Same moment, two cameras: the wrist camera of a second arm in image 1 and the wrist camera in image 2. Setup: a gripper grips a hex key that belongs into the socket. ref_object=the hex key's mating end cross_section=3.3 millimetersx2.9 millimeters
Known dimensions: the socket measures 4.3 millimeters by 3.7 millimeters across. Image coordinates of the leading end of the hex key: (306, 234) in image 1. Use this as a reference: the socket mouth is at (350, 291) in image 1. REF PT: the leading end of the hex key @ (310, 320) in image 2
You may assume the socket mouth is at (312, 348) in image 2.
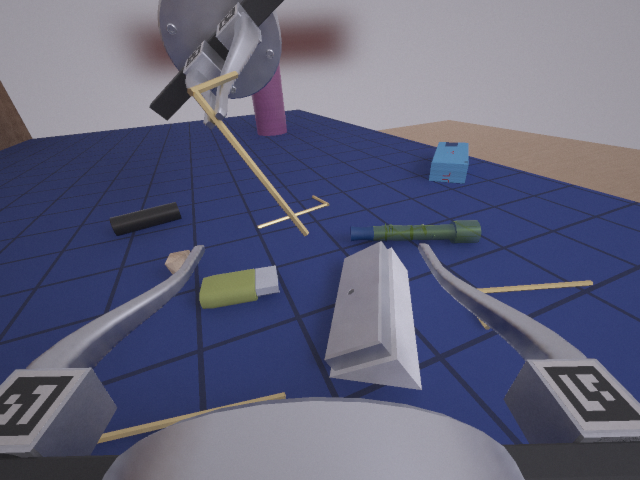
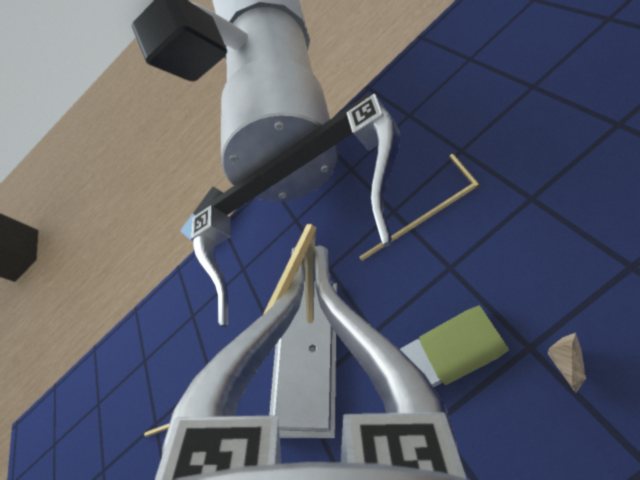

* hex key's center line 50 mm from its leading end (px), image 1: (239, 148)
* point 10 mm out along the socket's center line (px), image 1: (340, 278)
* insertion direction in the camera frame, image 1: [0.58, 0.75, 0.33]
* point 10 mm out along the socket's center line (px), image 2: (312, 343)
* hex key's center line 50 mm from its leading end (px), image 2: (309, 273)
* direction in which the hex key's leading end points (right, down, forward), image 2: [-0.02, 0.49, 0.87]
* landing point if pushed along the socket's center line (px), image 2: (310, 345)
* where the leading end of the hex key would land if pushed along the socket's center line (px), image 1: (352, 292)
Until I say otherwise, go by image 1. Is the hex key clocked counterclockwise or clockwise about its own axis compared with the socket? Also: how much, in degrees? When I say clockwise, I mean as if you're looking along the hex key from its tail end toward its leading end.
Hard to tell from this view: somewhere between 29° clockwise and 9° counterclockwise. A closer look or another angle would help.
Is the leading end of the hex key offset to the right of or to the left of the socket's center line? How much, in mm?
0 mm
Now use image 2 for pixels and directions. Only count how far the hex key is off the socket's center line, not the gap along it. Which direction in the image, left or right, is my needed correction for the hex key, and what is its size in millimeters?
Right, 1 mm
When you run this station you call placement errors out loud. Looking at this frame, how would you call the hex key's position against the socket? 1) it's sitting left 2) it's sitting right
1
